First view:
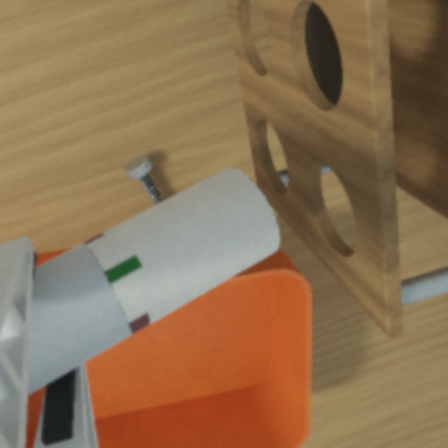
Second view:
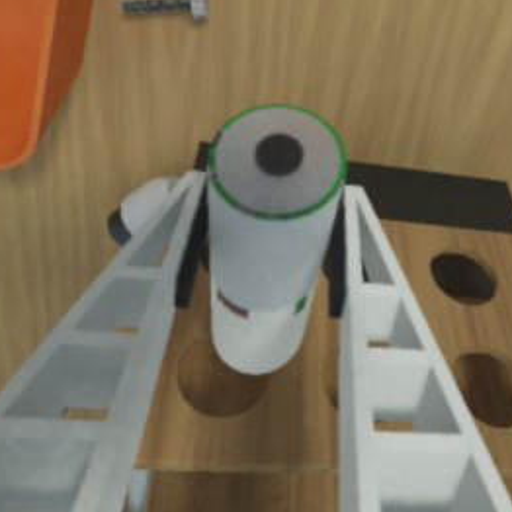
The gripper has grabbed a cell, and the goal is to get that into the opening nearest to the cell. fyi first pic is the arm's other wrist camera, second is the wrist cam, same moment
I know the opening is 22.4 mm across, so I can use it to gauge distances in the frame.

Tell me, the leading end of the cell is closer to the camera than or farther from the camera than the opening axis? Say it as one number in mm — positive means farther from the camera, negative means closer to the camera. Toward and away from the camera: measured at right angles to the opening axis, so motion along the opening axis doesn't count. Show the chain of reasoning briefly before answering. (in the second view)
The second view: leading end at [259, 325], opening at [225, 370]
The first view: leading end at [250, 209], opening at [330, 209]
Let g be the gap along the axis, d the offset away from the second view's camera, and s the offset to the right in the second view
s ≈ 5.4 mm
In the second view it looks 10.0 mm out along the axis: 0.51 g + 0.86 d - 0.03 s = 10.0
In the first view it looks 15.9 mm out along the axis: 0.94 g + 0.27 d - 0.22 s = 15.9
Solving: g = 17.8 mm, d = 1.2 mm
=> 1.2
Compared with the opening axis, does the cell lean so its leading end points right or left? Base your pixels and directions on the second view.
Right
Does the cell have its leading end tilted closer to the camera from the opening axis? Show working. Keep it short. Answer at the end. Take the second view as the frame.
If it were straight, the cell would be seen about 34° from end-on
It's seen about 20° from end-on
Its rear end leans 34 - 20 = 14° closer to the camera, so its leading end points farther from the camera
=> No
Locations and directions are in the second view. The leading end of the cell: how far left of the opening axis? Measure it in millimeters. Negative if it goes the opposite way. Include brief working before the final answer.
Leading end at [259, 325], opening at [225, 370]
Gap along the axis ≈ 18.0 mm
Pushed straight in, it lands at [247, 369]
Its miss has a component of 22.0 px right
Scale that way ≈ 4.1 px/mm
Offset = 22.0 / 4.1 = 5.4 mm
=> -5.4
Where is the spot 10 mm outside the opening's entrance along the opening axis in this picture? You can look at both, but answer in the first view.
[288, 221]
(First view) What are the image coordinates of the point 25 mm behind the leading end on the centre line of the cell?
[152, 263]
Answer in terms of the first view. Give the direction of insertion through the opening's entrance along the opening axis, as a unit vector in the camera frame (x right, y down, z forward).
[0.96, -0.27, 0.05]
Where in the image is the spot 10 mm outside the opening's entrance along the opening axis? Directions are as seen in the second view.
[230, 345]
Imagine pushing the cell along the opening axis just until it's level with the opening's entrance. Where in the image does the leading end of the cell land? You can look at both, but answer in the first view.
[327, 187]
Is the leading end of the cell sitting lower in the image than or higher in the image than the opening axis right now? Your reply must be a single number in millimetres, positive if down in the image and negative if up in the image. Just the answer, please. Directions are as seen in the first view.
-4.9
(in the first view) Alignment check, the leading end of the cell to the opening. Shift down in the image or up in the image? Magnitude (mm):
4.9 mm down
